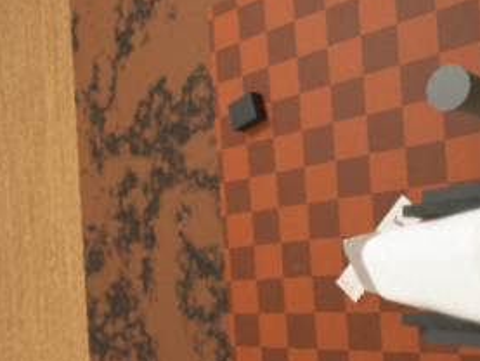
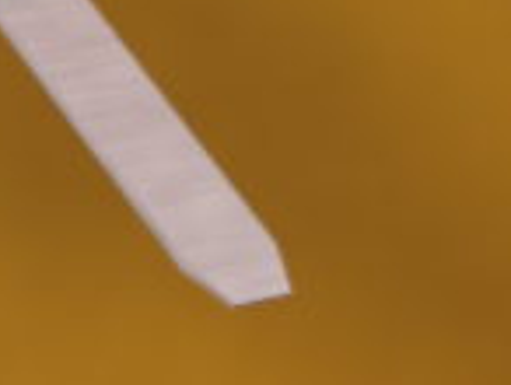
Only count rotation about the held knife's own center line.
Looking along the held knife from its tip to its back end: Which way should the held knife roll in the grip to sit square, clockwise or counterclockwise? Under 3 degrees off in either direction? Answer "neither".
counterclockwise
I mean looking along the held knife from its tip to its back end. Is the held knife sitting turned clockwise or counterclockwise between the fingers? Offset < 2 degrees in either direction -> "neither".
clockwise
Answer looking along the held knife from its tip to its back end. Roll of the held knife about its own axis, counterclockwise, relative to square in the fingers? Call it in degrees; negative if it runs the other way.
-26
